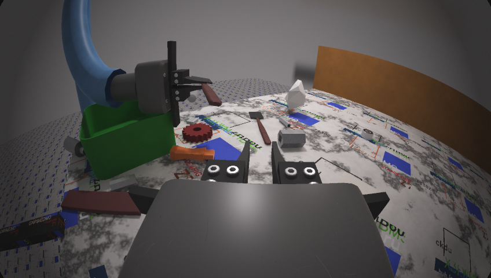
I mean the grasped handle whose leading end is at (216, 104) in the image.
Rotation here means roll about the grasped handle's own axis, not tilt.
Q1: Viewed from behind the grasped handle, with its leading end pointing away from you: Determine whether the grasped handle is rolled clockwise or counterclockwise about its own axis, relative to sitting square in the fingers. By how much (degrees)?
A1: Counterclockwise, 12°
